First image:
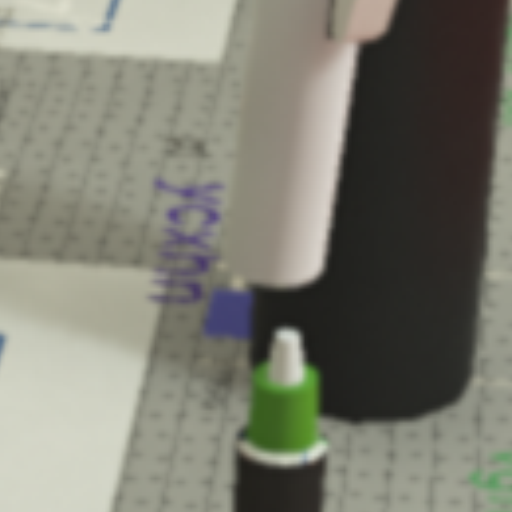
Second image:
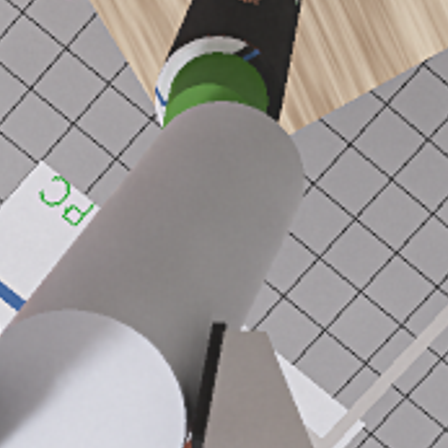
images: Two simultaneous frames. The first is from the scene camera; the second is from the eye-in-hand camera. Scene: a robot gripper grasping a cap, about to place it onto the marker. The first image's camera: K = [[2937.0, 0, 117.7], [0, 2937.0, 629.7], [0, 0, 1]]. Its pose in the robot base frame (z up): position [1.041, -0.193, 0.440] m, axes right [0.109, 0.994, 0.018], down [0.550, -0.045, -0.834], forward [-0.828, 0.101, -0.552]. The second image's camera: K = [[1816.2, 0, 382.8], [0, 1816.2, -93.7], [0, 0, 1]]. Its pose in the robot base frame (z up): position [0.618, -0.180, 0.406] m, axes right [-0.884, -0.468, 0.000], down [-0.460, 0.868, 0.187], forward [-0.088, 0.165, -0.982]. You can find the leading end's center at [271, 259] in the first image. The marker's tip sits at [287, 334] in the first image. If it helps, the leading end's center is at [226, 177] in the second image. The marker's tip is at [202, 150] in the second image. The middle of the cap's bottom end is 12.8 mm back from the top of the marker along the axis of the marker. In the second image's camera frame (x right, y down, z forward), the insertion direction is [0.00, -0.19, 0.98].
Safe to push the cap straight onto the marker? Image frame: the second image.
Not yet. Tilt the cap's tail end 7 degrees right and 2 degrees closer to the camera, pivoting on its leading end. Move the cap 0.0033 m left and 0.0023 m farther from the camera. Then slide it straight on.
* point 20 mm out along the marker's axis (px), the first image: [293, 227]
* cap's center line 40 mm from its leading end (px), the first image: [302, 45]
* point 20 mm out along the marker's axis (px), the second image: [183, 212]
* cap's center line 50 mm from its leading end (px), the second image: [95, 384]
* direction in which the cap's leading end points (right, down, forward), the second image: [0.13, -0.19, 0.97]
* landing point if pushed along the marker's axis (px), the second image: [236, 139]
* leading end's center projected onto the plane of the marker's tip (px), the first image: [267, 327]

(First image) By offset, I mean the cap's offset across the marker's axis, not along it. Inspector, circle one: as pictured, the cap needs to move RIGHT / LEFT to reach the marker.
Right
